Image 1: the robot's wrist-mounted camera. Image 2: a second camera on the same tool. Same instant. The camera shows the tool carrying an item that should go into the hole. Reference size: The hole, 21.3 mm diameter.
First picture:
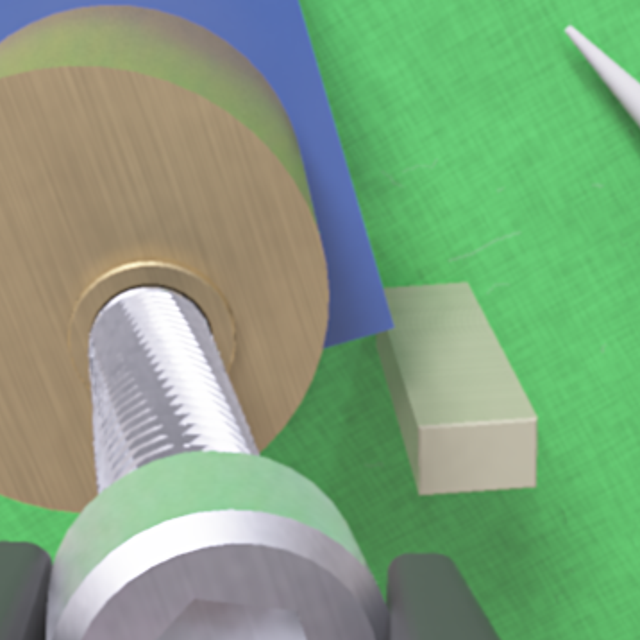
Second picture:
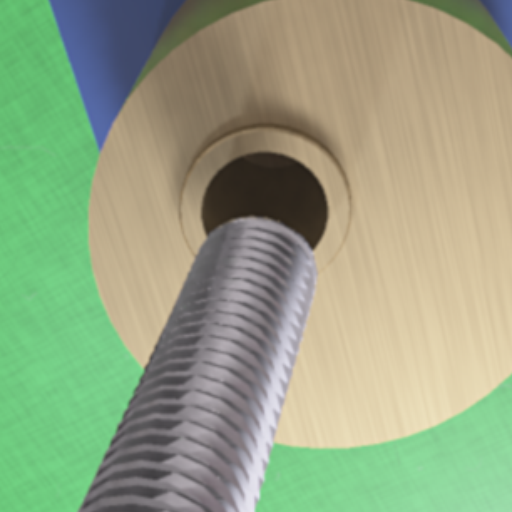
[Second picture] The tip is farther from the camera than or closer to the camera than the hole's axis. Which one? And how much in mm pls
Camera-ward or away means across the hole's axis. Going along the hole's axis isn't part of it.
5 mm farther
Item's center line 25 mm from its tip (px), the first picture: (161,397)
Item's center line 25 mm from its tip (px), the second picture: (227,352)
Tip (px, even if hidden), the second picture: (257,270)
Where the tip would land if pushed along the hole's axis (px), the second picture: (260,241)
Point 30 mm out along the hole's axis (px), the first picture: (141,421)
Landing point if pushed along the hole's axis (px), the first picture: (153,314)
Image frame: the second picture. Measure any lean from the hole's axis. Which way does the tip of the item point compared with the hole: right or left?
Right
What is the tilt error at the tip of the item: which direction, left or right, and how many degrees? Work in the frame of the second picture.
Right, 7°
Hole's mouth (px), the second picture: (264,213)
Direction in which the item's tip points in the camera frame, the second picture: [0.25, -0.54, 0.80]
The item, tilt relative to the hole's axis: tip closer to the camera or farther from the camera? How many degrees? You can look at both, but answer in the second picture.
6° closer
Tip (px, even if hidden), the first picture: (149,344)
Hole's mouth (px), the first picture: (151,342)
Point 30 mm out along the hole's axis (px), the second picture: (256,284)
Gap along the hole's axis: 13 mm
